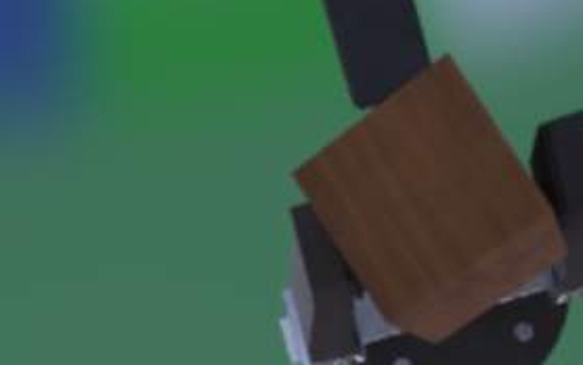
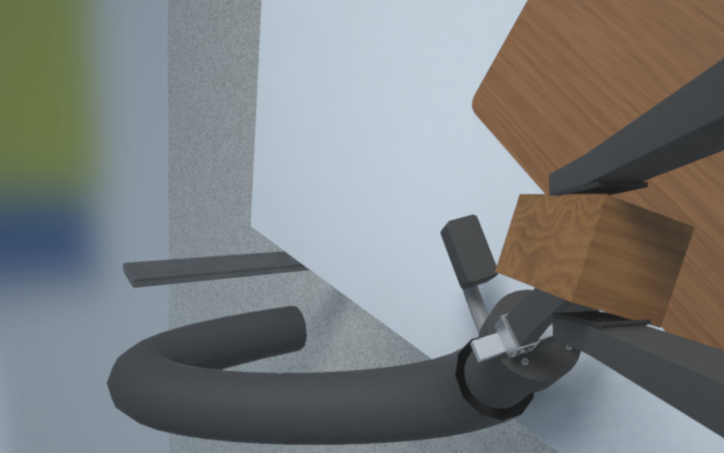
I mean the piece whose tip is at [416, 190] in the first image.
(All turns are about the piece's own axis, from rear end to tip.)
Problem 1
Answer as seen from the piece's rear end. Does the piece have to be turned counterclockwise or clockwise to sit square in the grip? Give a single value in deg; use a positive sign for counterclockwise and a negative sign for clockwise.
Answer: 17
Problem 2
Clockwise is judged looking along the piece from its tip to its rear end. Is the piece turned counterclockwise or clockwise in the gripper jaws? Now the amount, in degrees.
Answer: Counterclockwise, 17°
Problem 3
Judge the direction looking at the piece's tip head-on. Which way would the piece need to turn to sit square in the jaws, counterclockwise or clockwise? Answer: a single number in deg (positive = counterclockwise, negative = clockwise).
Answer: -17
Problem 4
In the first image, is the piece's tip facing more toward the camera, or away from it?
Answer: Toward
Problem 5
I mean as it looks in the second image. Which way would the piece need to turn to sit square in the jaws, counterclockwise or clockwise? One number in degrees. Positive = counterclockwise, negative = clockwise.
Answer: 17
